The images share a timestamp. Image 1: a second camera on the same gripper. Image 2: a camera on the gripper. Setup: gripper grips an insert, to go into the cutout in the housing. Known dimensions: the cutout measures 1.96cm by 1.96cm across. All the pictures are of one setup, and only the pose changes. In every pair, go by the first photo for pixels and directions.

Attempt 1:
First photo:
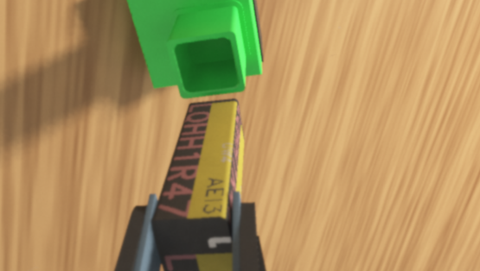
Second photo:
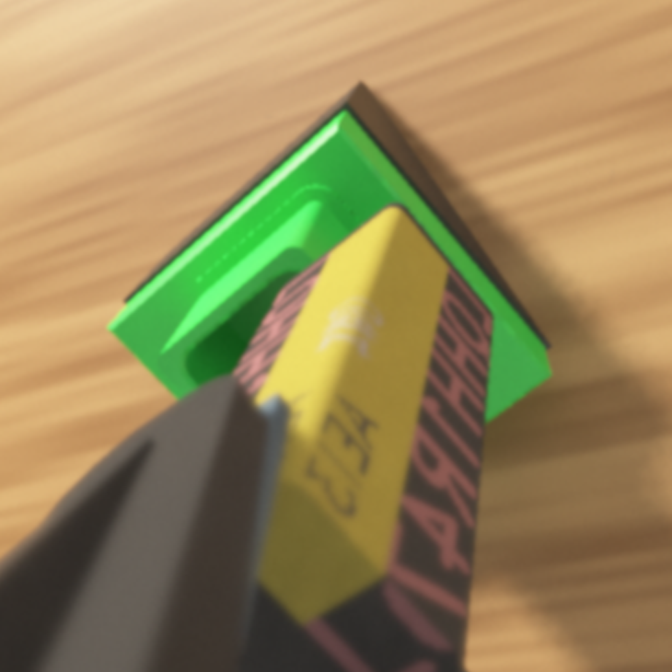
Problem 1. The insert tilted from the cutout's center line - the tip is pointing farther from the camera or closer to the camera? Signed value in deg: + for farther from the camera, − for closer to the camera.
5
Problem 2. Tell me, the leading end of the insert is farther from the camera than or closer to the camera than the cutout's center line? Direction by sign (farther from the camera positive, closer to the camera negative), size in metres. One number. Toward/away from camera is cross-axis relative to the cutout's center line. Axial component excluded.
0.0161
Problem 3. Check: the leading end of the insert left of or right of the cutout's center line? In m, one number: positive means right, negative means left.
0.0061

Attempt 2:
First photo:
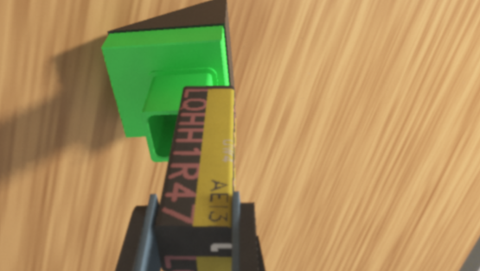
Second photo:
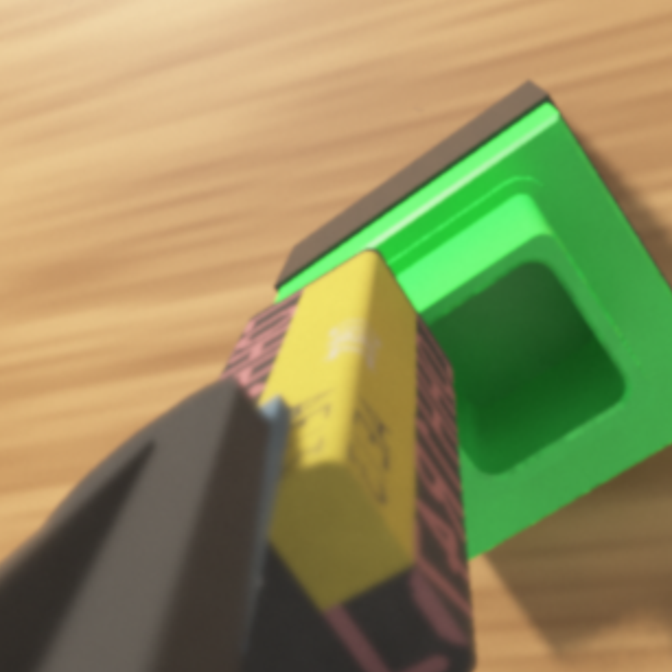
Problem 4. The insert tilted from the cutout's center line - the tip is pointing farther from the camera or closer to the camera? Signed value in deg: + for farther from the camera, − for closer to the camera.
0
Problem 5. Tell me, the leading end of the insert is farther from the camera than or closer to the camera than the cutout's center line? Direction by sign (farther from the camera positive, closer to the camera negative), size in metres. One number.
-0.0157
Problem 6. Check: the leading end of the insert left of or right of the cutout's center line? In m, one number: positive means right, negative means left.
0.0094

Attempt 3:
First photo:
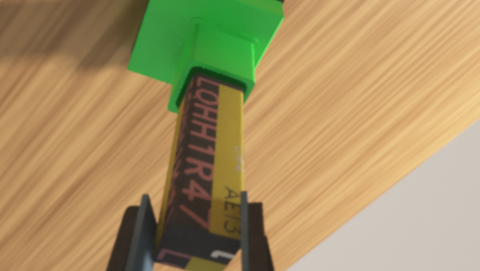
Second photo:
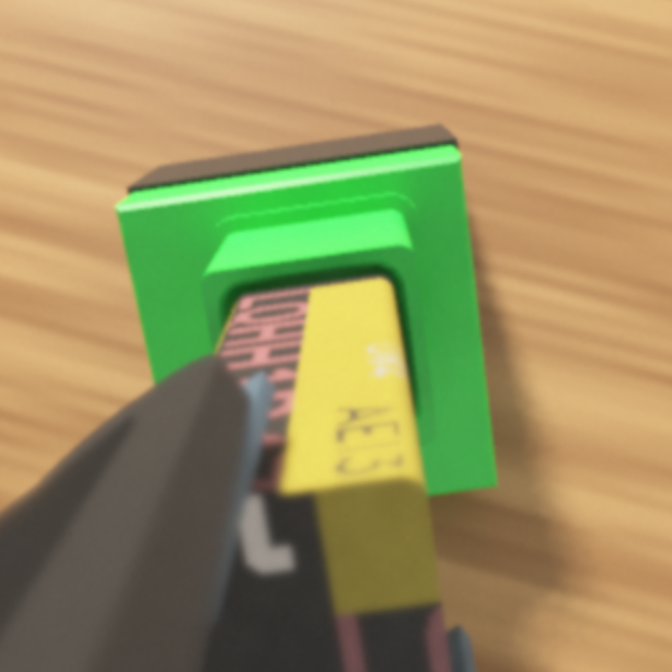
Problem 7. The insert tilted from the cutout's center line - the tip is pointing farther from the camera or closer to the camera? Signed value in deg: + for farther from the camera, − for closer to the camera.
0
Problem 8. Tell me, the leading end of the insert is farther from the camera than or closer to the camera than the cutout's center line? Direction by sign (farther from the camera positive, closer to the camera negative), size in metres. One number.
0.0004
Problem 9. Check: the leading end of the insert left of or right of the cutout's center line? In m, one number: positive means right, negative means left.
0.0002

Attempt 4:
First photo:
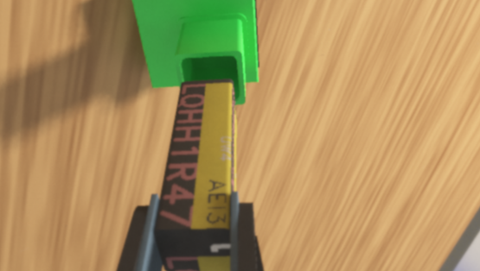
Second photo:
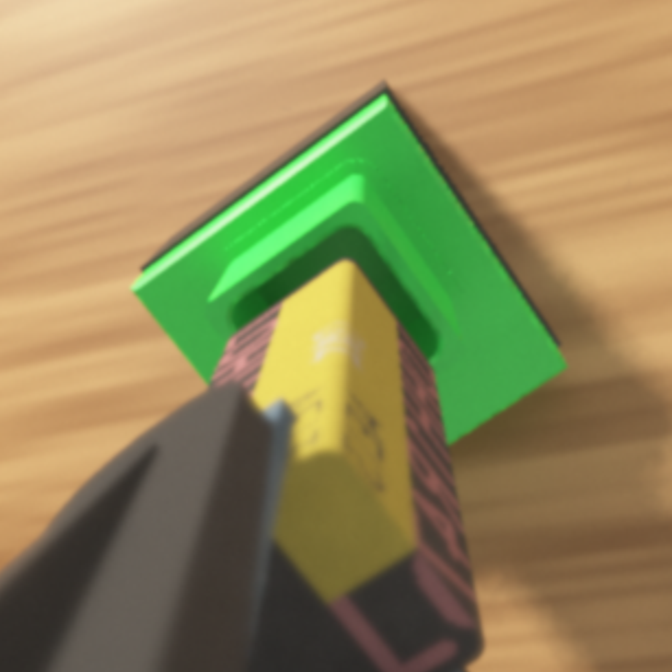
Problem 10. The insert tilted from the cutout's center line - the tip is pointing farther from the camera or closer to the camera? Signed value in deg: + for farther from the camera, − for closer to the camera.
0
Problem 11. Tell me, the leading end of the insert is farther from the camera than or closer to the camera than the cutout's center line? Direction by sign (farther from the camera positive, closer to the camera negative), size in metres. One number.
0.0000
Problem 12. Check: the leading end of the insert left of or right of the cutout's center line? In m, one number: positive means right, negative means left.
0.0000
